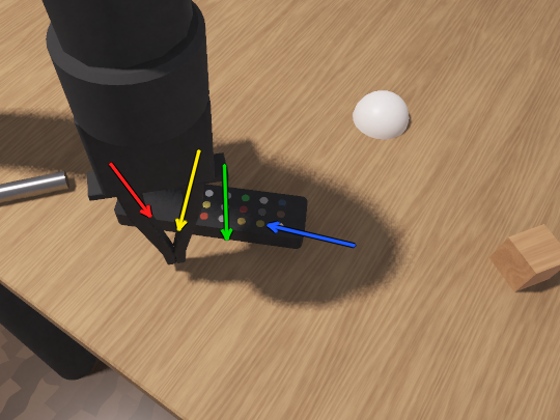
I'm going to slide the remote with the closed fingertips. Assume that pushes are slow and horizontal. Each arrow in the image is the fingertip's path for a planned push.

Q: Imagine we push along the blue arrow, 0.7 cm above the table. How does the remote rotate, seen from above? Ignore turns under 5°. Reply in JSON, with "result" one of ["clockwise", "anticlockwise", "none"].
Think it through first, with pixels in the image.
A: The push goes from [353, 245] to [268, 225].
In the image, it goes mostly left.
The center of mass is at [211, 210].
The push's line passes through the center of mass.
Pushing left, through the center of mass, slides it with almost no turn.
Answer: {"result": "none"}
